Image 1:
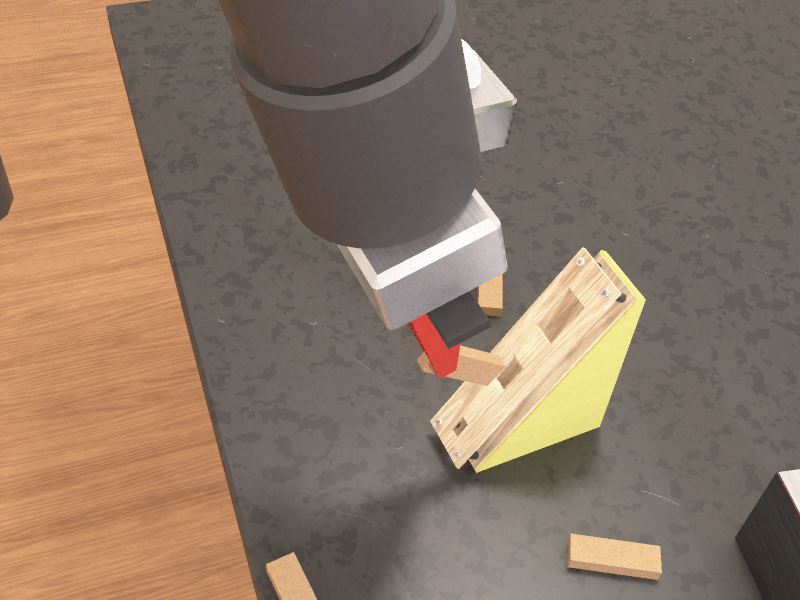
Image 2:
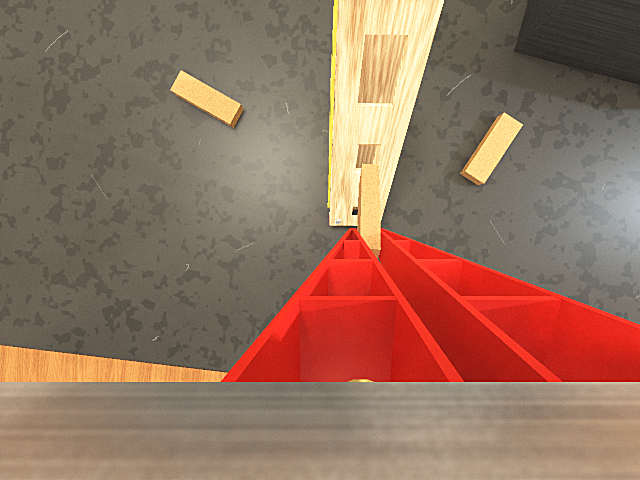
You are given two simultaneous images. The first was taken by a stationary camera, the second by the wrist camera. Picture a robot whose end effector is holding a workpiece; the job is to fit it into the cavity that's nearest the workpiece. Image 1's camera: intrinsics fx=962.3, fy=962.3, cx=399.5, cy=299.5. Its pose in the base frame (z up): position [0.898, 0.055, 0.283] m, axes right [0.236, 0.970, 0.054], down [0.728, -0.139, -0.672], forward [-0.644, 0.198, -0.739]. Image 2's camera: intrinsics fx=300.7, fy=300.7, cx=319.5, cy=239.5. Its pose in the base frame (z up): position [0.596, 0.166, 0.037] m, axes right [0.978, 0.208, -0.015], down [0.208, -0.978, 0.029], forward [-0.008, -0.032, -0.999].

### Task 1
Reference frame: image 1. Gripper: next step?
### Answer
Swing the workpiece's back end 3 degrees down in the image and 3 degrees toward the camera, pivoting on its tip. Move the workpiece 0.8 mm away from the camera. Then push it straight in.
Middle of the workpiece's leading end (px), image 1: (493, 370)
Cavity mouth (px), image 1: (507, 373)
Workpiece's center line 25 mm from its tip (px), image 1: (460, 362)
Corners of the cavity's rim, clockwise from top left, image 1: (512, 357), (520, 369), (502, 390), (494, 377)
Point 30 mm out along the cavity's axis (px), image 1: (469, 367)
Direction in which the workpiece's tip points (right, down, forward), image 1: [0.74, 0.21, 0.64]
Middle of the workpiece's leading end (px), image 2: (368, 175)
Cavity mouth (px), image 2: (365, 159)
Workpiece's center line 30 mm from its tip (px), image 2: (367, 224)
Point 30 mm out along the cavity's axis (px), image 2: (369, 204)
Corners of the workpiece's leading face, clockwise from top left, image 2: (362, 163), (379, 164), (374, 187), (358, 186)
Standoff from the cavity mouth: 12.5 mm
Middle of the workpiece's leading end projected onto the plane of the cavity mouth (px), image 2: (366, 158)
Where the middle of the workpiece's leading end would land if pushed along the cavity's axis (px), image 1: (508, 373)
